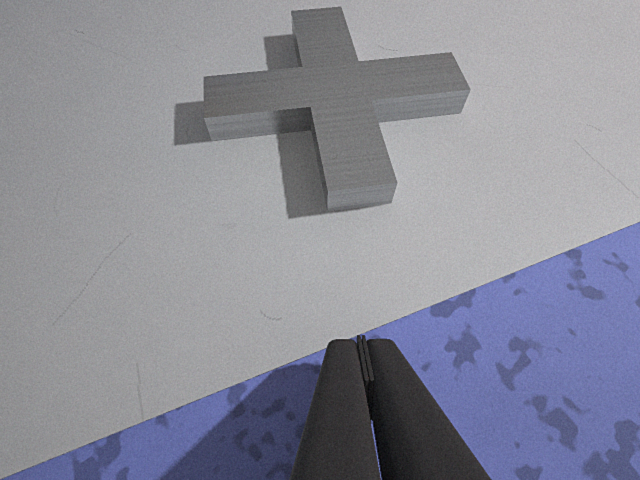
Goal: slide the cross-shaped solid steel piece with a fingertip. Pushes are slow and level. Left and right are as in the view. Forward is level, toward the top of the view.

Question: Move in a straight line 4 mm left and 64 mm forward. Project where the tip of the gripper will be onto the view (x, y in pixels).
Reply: (336, 150)

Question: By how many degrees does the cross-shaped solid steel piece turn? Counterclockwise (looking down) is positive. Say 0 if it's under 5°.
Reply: 0
